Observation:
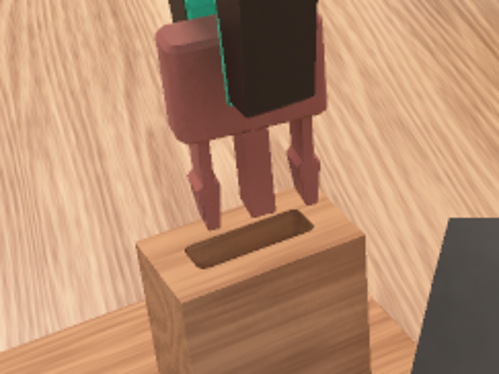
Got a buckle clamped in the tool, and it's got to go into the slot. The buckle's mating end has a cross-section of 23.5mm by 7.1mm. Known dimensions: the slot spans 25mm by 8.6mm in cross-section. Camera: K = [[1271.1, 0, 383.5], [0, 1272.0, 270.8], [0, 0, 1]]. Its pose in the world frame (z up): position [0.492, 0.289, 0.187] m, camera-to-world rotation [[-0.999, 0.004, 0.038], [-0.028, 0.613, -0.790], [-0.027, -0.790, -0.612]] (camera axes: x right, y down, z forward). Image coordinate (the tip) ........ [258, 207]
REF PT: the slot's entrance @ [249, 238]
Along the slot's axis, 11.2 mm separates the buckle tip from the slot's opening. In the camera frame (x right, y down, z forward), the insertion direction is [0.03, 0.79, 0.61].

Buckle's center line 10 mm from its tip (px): [253, 161]
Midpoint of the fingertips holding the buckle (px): [245, 79]
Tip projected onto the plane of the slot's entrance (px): [263, 255]
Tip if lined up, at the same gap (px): [244, 190]
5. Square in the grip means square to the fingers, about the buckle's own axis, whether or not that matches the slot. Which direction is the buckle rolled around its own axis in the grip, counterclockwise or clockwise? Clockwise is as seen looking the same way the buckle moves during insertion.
Clockwise
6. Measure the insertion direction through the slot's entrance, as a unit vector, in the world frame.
[0.00, 0.00, -1.00]
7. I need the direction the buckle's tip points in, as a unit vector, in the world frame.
[0.00, 0.00, -1.00]
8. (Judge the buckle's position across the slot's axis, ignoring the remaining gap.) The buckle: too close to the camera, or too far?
Too close
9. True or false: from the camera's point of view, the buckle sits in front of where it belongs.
True
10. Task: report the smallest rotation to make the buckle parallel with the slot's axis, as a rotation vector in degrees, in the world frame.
[0, 0, 0]
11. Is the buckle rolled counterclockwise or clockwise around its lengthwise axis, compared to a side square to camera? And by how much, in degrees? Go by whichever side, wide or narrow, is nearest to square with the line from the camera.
15 degrees counterclockwise
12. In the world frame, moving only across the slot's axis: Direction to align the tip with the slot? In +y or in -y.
-y
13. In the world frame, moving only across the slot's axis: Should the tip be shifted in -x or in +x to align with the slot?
+x
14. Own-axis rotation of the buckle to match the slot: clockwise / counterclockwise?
Counterclockwise
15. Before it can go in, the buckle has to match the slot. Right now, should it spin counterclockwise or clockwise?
counterclockwise
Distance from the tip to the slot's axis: 6 mm
